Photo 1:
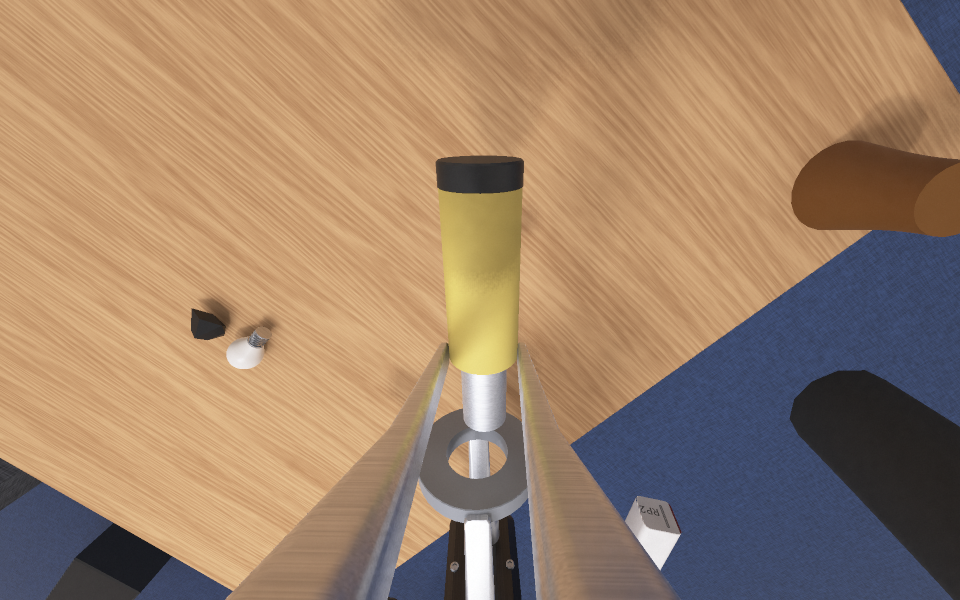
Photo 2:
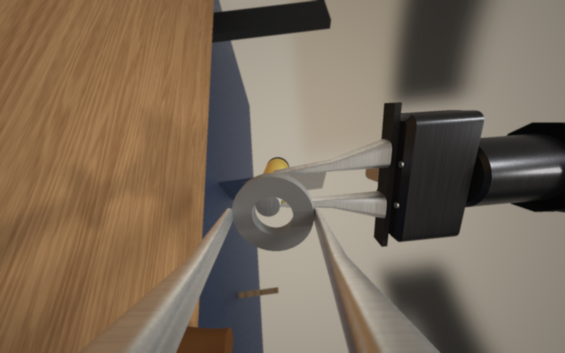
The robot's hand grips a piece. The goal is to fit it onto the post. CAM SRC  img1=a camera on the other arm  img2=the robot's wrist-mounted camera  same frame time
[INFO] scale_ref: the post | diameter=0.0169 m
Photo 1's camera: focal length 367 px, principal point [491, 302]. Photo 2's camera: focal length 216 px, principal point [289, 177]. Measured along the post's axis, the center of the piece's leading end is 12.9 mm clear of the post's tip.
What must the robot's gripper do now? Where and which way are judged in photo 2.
Tilt the piece's back end 3° to the right, pivoting on its leading end. Move the piece 4.9 mm to the left and 4.5 mm away from the viewer. Then slide it straight on.
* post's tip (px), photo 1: [484, 415]
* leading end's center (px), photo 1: [477, 450]
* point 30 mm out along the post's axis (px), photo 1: [485, 468]
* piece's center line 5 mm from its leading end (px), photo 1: [477, 459]
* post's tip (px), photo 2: [267, 205]
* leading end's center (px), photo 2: [274, 210]
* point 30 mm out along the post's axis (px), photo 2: [261, 229]
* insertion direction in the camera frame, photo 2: [0.02, -0.31, 0.95]
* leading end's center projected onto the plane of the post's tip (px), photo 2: [276, 201]
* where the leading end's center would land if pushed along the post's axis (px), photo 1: [476, 426]
